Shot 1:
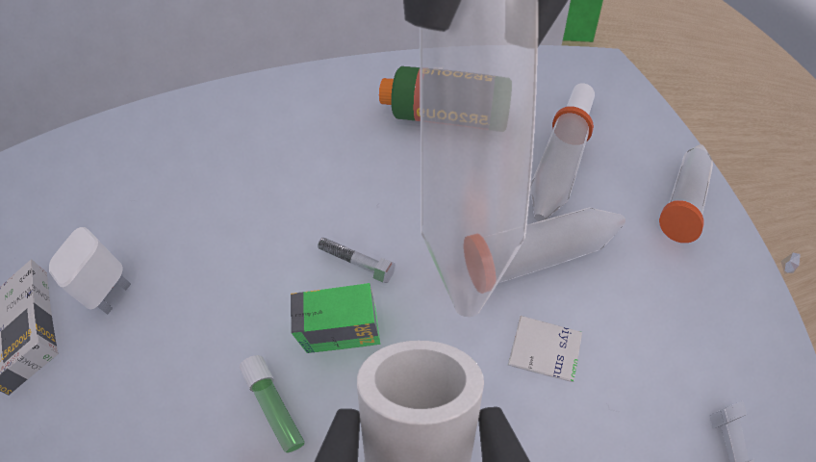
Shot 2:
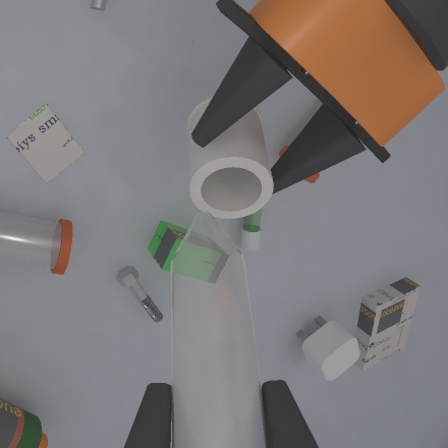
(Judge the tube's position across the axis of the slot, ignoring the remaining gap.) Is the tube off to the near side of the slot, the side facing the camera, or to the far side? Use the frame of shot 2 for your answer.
near

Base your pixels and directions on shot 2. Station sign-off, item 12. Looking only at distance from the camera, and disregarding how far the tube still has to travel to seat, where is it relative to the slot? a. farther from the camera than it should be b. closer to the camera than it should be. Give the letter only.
b

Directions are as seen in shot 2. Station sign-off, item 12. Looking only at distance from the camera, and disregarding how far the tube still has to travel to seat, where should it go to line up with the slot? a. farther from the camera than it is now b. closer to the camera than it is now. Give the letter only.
a

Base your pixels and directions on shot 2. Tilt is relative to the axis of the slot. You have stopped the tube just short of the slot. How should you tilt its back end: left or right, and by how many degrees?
Left, 2.1°

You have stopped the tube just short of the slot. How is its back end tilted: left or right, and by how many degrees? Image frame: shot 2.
Right, 2.1°

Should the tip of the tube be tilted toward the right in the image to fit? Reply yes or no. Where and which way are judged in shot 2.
yes

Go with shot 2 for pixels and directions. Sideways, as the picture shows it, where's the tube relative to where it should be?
Too far left
